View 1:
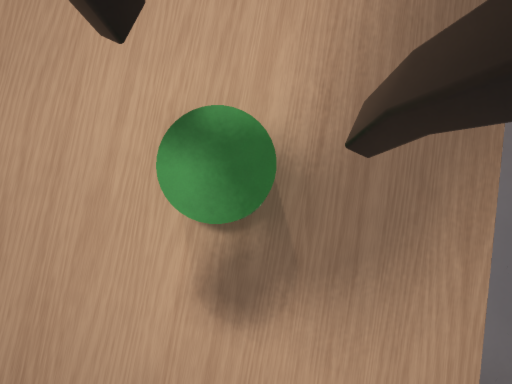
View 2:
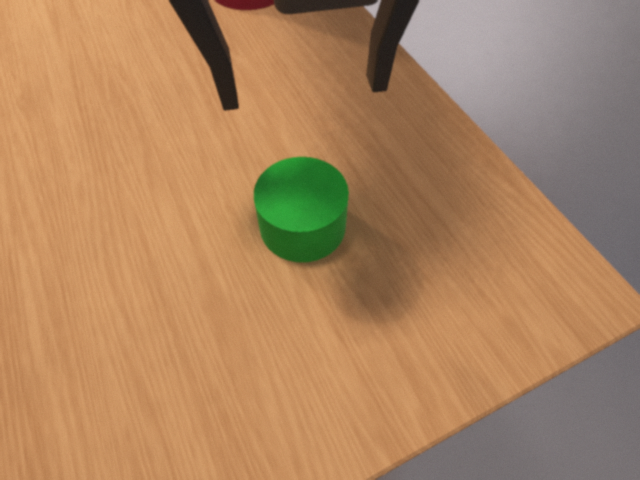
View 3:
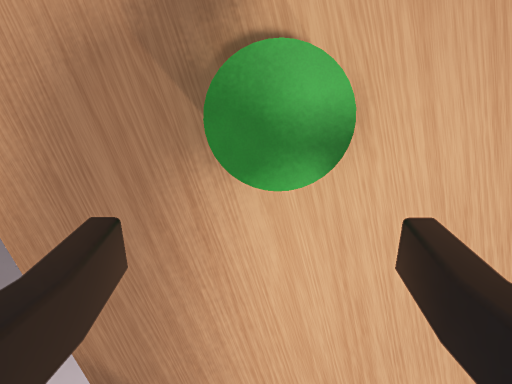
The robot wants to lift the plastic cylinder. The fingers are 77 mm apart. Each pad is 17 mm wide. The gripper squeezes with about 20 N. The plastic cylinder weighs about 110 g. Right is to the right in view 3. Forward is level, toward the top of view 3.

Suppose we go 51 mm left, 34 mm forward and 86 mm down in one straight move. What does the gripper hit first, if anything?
The plastic cylinder
